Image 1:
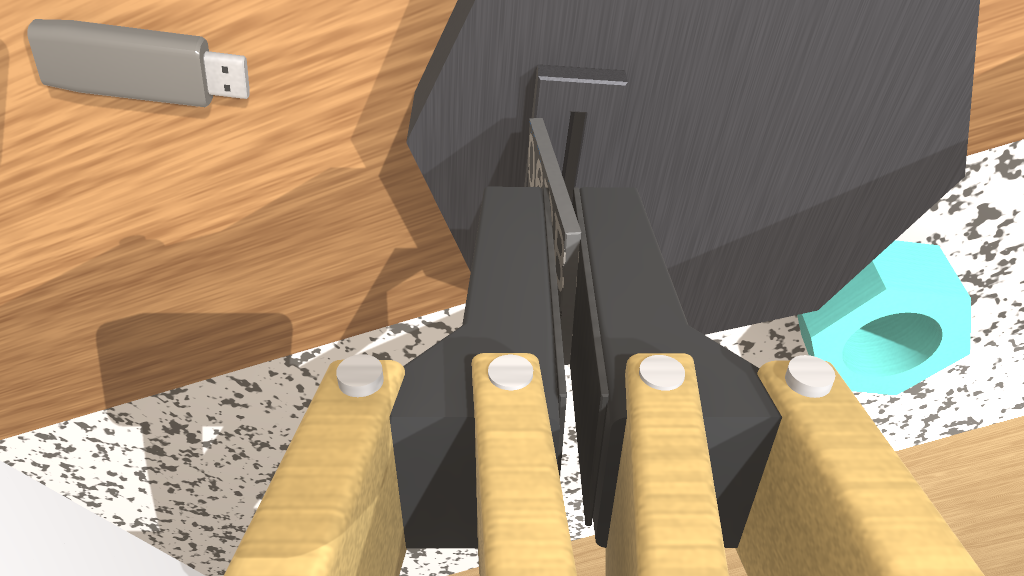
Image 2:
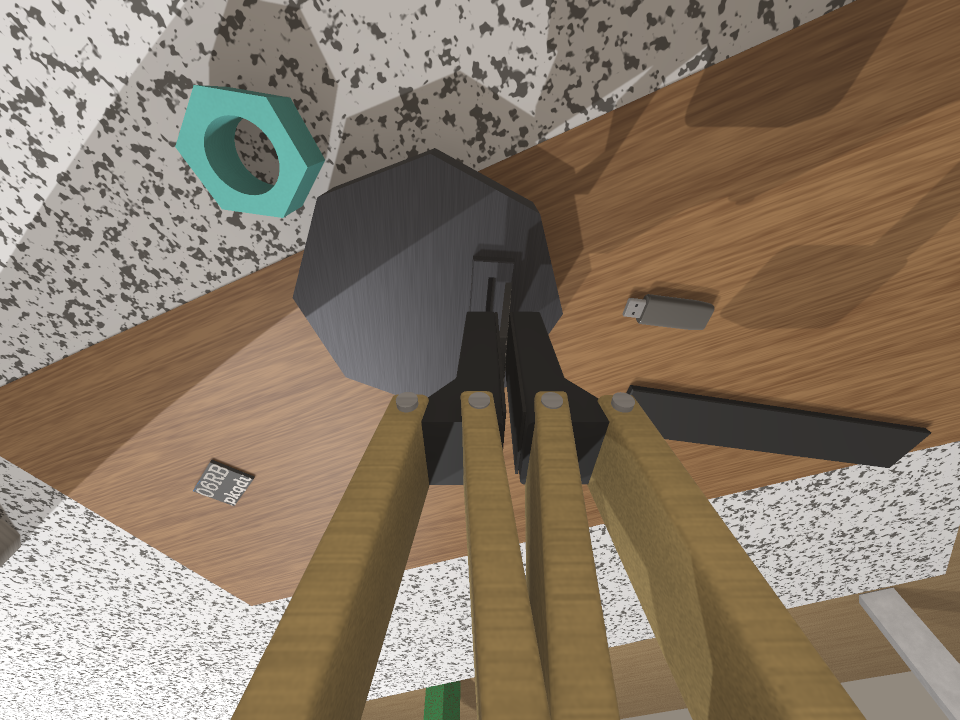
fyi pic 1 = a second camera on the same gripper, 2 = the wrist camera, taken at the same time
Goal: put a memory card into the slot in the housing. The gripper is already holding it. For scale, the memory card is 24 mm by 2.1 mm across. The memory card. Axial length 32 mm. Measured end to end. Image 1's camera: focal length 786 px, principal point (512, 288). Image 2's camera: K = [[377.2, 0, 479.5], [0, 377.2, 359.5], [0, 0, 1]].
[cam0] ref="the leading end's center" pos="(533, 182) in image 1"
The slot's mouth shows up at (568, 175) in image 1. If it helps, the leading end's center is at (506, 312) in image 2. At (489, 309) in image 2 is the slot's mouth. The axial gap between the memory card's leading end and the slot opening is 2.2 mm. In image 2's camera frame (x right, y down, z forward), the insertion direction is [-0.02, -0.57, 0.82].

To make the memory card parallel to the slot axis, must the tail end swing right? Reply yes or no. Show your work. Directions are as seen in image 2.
Leading end at (506, 312)
20 mm back along its center line: (503, 346)
If it were straight, that would be at (511, 342)
The difference has a component of 8.5 px left
At about 3.2 px/mm, that's 8.5 / 3.2 = 2.7 mm
Its tail end leans asin(2.7 / 20) = 8° that way, so its leading end points right
=> yes
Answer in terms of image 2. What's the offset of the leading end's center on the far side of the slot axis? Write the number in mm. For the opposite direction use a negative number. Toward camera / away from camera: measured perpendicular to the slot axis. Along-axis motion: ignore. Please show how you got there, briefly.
Image 2: leading end at (506, 312), slot at (489, 309)
Image 1: leading end at (533, 182), slot at (568, 175)
Let g be the gap along the axis, d the offset away from image 2's camera, and s the offset to the right in image 2
s ≈ 6.0 mm
In image 2 it looks 1.6 mm out along the axis: 0.45 g + 0.89 d - 0.04 s = 1.6
In image 1 it looks 0.5 mm out along the axis: 0.58 g - 0.81 d = 0.5
Solving: g = 2.2 mm, d = 1.0 mm
=> 1.0
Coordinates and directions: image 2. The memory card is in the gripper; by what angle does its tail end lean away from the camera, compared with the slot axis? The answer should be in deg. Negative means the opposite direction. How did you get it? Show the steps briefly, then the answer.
If it were straight, the memory card would be seen about 28° from end-on
It's seen about 32° from end-on
Its tail end leans 32 - 28 = 4° away from the camera, so its leading end points towards the camera
=> 4
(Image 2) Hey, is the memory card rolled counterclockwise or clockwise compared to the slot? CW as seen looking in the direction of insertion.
counterclockwise
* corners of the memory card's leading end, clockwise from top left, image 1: (529, 117), (542, 117), (537, 239), (526, 240)
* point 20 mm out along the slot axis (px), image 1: (576, 252)
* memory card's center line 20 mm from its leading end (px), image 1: (553, 252)
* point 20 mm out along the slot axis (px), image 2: (491, 338)
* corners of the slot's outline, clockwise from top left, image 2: (489, 277), (496, 278), (489, 338), (483, 338)
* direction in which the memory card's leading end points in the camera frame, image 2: [0.11, -0.62, 0.78]
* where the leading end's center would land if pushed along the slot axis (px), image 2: (506, 310)
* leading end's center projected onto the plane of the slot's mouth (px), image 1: (533, 174)
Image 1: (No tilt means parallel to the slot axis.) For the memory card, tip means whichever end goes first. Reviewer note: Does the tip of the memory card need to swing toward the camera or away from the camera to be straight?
The tip needs to swing 4° toward the camera.
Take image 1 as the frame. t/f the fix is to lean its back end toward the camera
false
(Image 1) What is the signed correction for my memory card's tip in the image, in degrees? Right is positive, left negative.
7°
